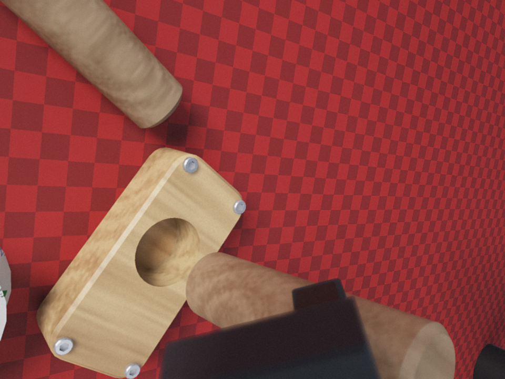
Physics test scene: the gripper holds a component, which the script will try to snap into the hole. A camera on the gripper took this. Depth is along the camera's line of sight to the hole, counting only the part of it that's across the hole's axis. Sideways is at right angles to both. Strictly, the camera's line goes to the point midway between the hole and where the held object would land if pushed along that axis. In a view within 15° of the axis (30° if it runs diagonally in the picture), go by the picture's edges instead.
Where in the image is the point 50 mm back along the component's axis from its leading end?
(315, 328)

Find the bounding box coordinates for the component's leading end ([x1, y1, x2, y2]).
[187, 256, 231, 309]

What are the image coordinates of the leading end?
(210, 283)

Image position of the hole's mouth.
(169, 252)

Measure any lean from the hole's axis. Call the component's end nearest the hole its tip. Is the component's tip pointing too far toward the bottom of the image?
Yes

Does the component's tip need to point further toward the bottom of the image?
No

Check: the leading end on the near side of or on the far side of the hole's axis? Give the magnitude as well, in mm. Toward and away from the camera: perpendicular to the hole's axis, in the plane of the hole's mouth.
Far side, 5 mm
